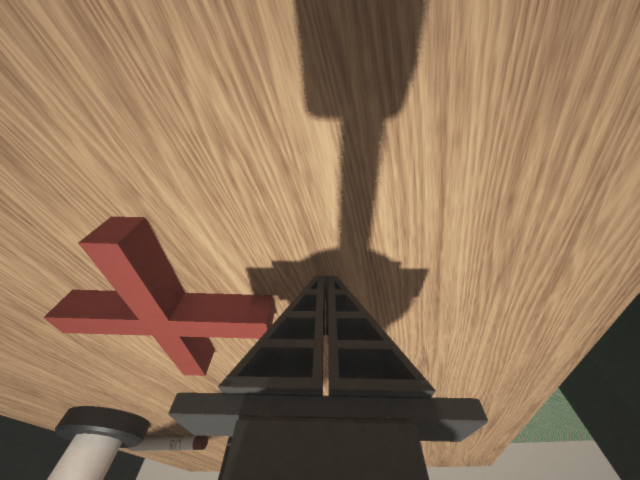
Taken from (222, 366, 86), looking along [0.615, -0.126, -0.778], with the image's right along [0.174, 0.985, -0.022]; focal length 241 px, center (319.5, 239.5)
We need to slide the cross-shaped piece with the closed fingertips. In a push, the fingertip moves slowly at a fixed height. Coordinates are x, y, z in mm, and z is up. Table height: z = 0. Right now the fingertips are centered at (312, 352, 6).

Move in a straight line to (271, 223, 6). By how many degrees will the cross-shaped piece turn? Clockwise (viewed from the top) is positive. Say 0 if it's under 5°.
-47

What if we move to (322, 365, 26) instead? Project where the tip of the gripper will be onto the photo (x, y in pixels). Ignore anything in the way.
(359, 326)

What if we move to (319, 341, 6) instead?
(307, 293)
